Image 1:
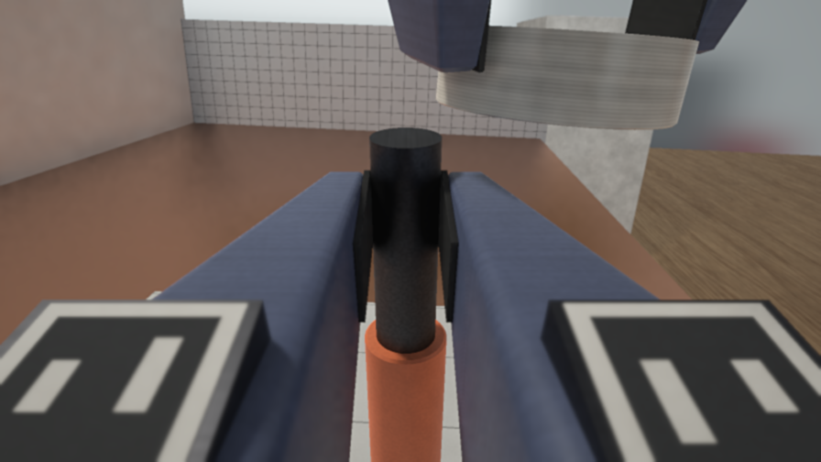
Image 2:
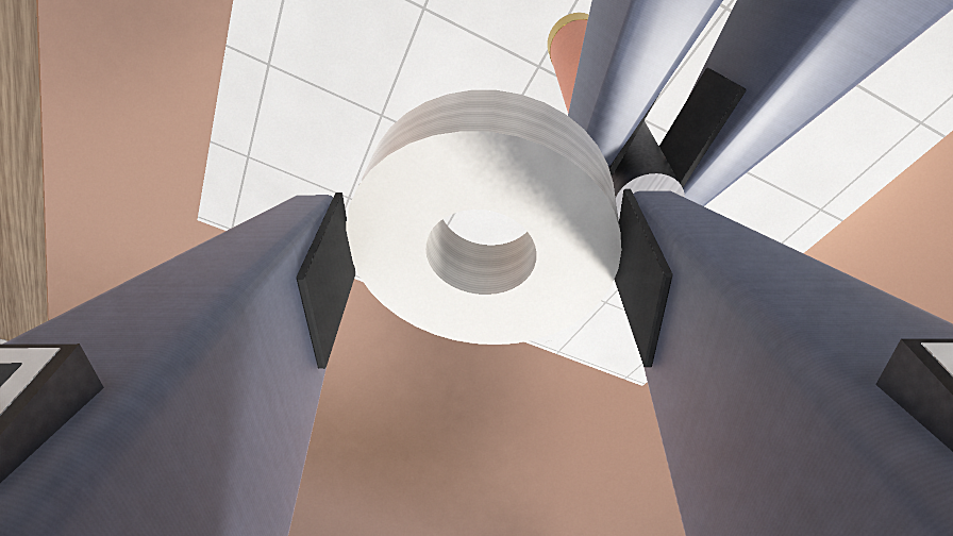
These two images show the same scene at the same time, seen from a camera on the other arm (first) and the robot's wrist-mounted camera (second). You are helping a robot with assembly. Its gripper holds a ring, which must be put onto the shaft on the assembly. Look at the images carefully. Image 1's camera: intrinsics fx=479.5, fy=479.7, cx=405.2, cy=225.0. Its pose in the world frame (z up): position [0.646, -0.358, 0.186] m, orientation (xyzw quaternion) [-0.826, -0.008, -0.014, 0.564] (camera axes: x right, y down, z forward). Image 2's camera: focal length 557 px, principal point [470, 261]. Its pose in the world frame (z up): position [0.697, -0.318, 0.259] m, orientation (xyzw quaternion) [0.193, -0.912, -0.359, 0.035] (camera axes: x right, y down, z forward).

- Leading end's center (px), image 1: [549, 108]
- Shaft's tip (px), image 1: [405, 137]
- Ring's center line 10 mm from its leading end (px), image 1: [558, 56]
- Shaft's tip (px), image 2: [648, 204]
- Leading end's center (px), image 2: [487, 206]
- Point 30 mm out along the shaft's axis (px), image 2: [696, 310]
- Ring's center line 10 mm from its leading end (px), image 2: [482, 239]
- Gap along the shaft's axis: 3 mm
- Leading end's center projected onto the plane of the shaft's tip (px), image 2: [487, 198]
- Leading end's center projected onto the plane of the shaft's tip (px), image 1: [547, 122]
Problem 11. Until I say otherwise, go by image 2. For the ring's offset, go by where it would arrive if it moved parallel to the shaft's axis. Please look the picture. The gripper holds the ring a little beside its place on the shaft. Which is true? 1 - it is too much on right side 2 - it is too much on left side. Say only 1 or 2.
2
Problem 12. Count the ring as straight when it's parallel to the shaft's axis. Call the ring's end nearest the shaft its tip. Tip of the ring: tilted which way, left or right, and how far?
6° to the right
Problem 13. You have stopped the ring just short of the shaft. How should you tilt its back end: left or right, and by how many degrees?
Right, 6°
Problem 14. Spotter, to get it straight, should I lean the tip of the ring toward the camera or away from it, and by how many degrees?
Away from the camera, 2°
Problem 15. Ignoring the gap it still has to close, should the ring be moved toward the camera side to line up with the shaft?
No
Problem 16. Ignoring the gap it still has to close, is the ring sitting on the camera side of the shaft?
Yes
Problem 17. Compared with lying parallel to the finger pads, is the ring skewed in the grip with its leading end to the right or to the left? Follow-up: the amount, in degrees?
Right, 6°
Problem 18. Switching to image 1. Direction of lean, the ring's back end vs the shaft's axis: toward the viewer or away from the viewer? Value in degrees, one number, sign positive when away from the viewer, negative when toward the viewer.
6
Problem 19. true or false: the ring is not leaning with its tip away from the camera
true
